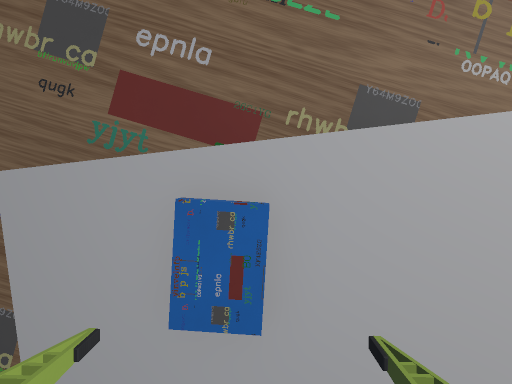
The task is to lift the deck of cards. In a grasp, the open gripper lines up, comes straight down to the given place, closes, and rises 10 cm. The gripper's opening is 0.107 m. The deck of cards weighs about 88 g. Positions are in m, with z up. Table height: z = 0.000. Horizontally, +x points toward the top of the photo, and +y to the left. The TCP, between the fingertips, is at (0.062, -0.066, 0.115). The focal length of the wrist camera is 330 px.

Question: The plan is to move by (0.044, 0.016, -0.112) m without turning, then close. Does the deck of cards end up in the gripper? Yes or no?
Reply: Yes

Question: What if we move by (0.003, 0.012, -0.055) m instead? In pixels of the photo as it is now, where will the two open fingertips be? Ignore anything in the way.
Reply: (125, 284) and (314, 289)

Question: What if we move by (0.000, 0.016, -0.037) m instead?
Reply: (105, 301) and (314, 306)

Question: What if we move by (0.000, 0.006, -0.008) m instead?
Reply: (94, 325) and (346, 332)

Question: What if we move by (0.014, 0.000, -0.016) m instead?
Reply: (117, 287) and (356, 293)

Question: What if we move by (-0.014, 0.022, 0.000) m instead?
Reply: (47, 367) and (313, 375)

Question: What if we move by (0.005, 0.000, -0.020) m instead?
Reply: (121, 303) and (354, 309)

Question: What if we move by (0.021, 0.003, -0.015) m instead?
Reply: (109, 272) and (349, 277)
